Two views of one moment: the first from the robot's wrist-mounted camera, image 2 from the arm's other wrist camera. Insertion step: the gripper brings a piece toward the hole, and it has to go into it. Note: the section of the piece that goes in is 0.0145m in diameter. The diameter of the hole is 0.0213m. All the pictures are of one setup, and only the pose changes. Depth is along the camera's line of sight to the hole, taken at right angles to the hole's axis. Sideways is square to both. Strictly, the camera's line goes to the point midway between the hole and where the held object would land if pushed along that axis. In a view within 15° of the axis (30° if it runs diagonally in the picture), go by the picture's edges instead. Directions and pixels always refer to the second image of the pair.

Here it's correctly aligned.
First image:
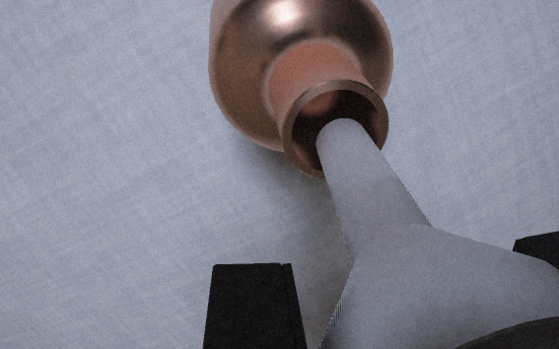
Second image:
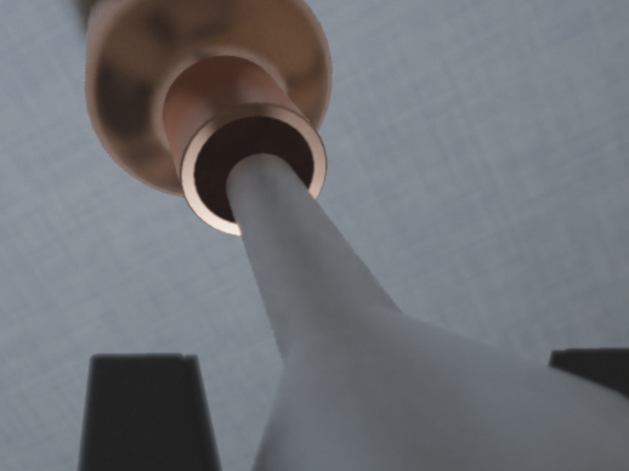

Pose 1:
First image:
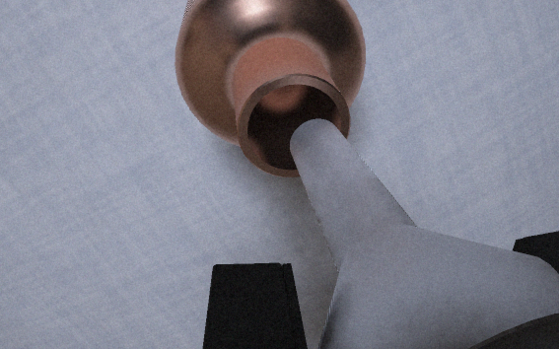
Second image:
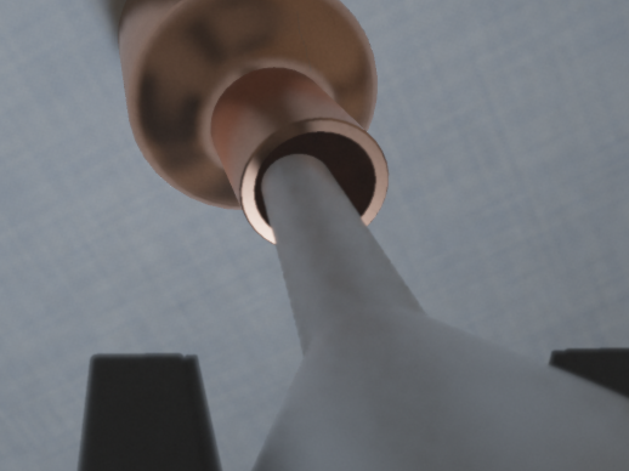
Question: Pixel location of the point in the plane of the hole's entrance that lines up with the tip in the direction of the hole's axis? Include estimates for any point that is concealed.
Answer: [291, 177]
